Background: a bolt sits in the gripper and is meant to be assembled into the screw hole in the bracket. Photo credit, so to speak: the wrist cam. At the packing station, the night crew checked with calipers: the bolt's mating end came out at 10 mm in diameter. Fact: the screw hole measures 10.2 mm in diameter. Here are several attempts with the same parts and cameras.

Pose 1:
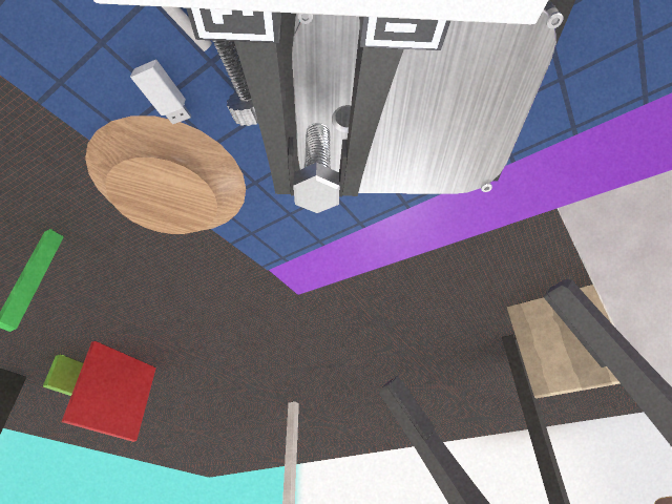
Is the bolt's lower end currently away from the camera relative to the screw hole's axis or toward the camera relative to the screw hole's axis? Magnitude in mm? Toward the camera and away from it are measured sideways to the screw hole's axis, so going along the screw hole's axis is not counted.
Toward, 1.8 mm
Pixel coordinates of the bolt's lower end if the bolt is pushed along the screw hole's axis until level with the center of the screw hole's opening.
[318, 115]
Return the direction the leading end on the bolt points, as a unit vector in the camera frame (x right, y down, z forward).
[-0.01, -0.78, 0.62]

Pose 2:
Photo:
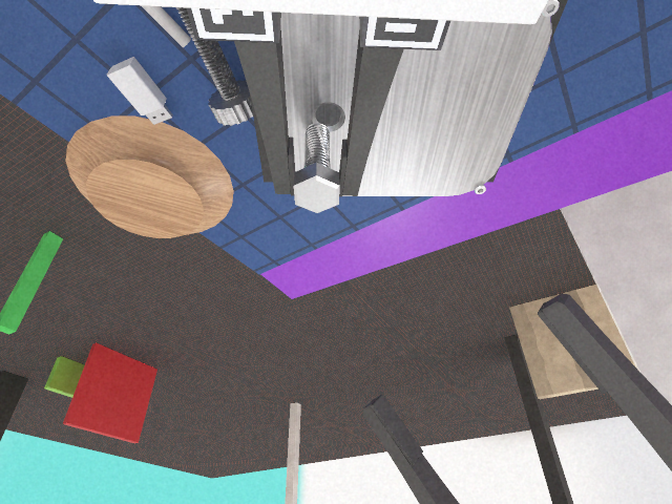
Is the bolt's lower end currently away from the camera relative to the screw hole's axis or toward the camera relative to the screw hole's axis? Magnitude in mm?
Away, 6.0 mm
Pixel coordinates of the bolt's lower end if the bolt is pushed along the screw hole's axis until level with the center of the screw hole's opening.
[317, 130]
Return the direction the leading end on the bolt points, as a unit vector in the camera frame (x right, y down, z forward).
[-0.02, -0.78, 0.62]

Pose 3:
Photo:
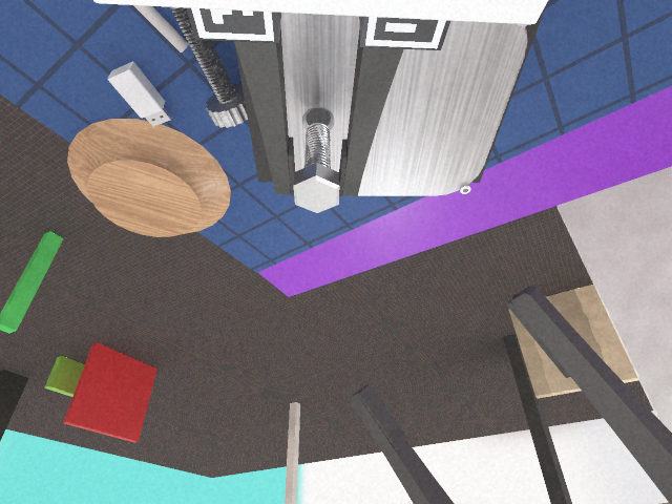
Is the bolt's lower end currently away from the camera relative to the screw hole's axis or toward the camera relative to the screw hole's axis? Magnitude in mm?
0.0 mm
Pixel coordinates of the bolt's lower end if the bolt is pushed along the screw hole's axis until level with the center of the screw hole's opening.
[318, 121]
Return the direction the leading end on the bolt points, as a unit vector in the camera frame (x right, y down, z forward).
[-0.01, -0.78, 0.62]
